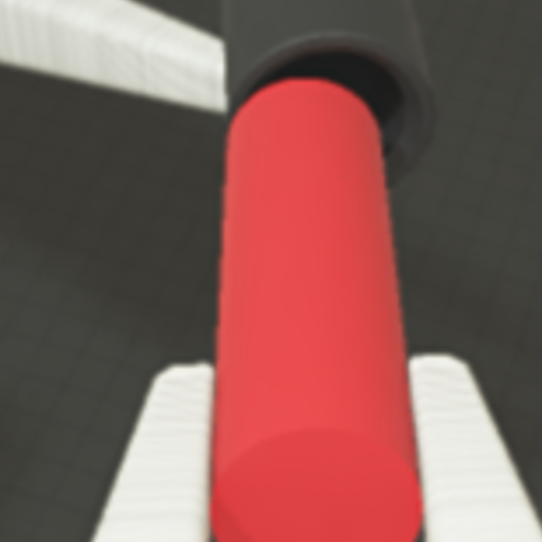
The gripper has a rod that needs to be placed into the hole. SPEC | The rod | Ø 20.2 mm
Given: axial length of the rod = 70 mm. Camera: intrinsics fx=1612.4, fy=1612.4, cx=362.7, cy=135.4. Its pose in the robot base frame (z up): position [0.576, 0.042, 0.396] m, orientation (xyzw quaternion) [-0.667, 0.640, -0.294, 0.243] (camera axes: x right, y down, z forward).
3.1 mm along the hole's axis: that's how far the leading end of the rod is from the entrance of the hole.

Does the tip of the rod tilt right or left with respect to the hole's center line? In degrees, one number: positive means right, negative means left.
2

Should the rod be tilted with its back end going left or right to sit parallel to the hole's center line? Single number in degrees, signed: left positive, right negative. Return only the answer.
-2

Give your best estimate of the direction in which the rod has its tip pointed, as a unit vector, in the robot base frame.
[0.96, 0.03, -0.28]

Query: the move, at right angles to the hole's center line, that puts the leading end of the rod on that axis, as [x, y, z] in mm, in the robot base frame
[0.6, -3.7, 1.6]

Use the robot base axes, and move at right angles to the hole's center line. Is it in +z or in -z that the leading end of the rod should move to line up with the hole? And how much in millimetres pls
+z, 1.6 mm

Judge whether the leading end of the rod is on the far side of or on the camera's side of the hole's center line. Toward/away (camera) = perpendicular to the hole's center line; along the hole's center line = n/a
Far side

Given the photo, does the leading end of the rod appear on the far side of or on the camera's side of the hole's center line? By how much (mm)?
Far side, 1.0 mm

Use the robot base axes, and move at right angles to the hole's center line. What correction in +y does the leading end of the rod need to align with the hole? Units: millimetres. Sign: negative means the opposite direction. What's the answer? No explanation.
-3.7

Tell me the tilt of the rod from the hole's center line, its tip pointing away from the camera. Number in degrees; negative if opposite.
5

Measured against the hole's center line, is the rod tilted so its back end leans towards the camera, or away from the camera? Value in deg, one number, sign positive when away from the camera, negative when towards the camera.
-5

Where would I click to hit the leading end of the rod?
[304, 147]

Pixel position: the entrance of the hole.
[331, 124]

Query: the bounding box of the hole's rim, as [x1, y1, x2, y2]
[254, 58, 407, 186]

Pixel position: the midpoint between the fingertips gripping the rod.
[312, 374]

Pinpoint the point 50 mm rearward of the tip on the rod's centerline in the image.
[312, 379]

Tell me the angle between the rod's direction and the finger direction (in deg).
0 degrees

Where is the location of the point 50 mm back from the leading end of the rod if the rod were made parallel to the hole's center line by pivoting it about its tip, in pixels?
[333, 410]

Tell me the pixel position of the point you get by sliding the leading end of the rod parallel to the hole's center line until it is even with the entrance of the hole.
[302, 134]
